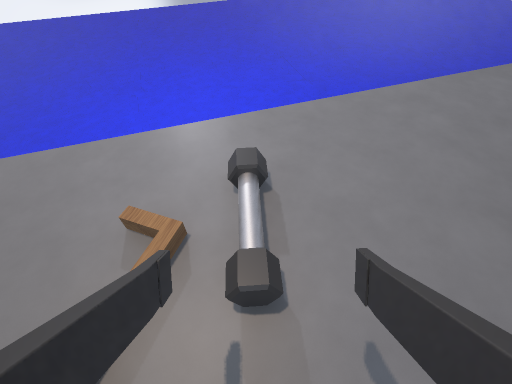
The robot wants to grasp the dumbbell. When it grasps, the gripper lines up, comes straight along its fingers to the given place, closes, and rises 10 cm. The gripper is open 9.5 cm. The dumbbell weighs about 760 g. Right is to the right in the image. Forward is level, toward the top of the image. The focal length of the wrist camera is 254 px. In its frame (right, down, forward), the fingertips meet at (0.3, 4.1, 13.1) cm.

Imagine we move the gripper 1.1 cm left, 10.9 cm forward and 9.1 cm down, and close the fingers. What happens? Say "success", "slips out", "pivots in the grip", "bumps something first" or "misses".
success

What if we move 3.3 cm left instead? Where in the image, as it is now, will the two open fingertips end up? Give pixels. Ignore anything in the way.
(107, 271) and (290, 270)

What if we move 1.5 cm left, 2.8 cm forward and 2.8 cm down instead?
(170, 250) and (311, 249)

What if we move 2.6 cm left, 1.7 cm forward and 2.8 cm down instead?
(149, 266) and (295, 265)

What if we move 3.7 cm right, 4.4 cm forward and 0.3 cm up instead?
(243, 200) and (397, 198)
